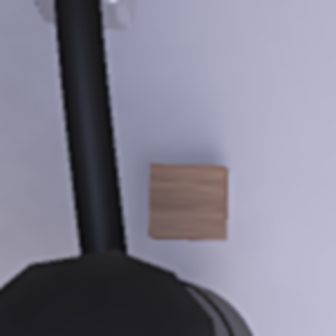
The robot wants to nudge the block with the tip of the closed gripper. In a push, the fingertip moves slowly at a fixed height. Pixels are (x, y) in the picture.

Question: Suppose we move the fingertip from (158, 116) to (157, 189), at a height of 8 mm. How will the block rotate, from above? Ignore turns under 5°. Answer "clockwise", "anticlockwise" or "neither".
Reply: anticlockwise

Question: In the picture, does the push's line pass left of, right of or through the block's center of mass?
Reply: Left of it

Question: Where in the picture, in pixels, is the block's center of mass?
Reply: (189, 202)
